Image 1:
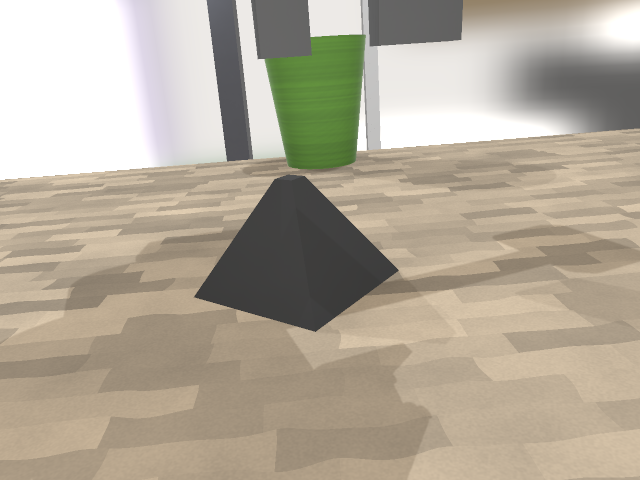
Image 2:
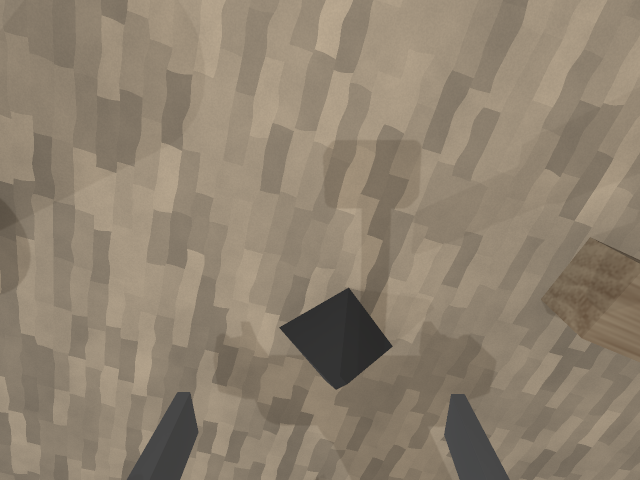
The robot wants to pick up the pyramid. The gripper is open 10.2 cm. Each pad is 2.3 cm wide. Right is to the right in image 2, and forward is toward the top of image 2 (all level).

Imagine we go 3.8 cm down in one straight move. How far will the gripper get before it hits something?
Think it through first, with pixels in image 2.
Path of the gripper's tip: (319, 414) to (321, 350)
Height above the table: 7.6 cm to 3.8 cm
Nothing is in the way.
Answer: All the way
